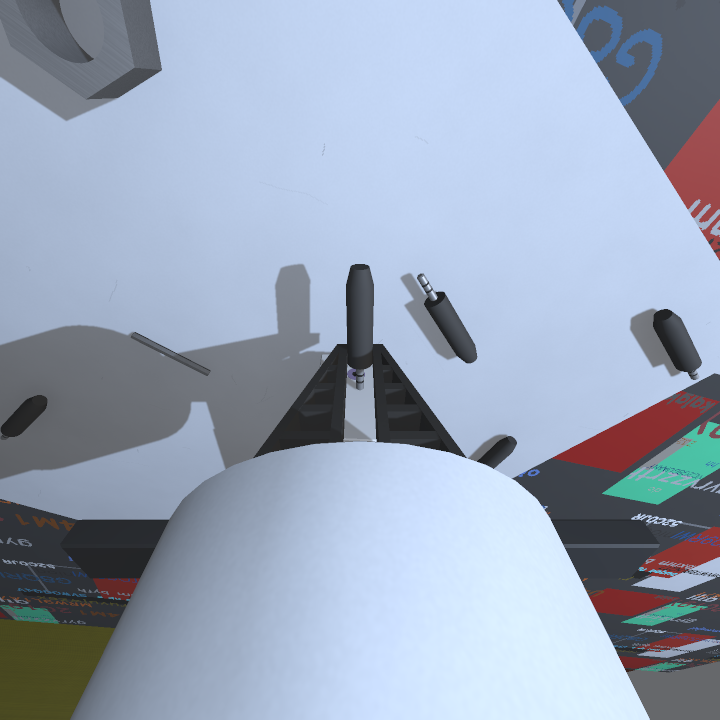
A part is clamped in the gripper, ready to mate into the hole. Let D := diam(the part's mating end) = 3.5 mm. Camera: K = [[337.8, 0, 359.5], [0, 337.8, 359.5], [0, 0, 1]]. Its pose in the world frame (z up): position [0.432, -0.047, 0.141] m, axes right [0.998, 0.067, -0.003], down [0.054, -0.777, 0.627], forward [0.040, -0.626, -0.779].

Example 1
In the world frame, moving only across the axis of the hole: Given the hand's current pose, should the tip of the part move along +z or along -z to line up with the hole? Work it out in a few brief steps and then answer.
Move right ≈ -2.3 mm, along [1.00, 0.00, 0.05]
Move to the far side ≈ 9.9 mm, along [0.05, 0.00, -1.00]
z: -2.3 × 0.05 + 9.9 × -1.0 = -10.0 mm
So: -z

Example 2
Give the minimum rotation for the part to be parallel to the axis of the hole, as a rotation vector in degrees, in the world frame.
[5, 0, -4]

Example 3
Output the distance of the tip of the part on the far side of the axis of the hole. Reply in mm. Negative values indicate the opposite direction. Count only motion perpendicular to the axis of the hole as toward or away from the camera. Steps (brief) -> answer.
Tip at (360,388), hole at (356,374)
Gap along the axis ≈ 0.3 mm
Pushed straight in, it lands at (359,389)
Its miss has a component of 14.5 px to the near side
Scale that way ≈ 1.47 px/mm
Offset = 14.5 / 1.47 = 9.9 mm
So: -9.9

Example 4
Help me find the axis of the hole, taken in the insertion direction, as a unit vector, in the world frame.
[0.00, -1.00, 0.00]

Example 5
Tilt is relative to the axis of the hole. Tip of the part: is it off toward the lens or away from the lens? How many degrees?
Toward the lens, 5°

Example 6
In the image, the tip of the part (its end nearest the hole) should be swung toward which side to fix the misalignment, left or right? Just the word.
left

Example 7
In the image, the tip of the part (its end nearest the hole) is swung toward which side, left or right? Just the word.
right
